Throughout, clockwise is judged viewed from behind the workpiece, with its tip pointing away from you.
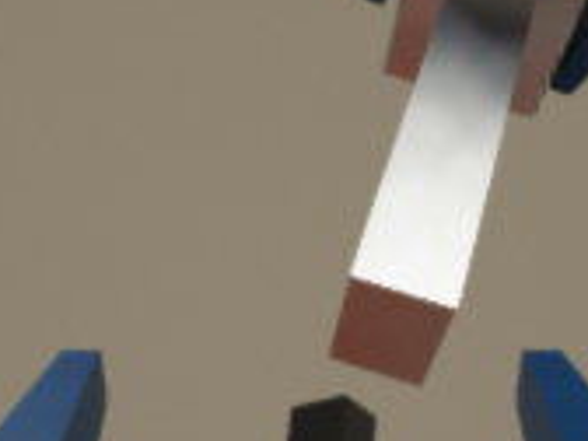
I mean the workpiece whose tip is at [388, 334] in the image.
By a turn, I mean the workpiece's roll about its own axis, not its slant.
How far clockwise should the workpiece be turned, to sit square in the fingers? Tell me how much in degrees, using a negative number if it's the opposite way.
-15
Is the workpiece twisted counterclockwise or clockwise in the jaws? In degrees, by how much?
15° clockwise
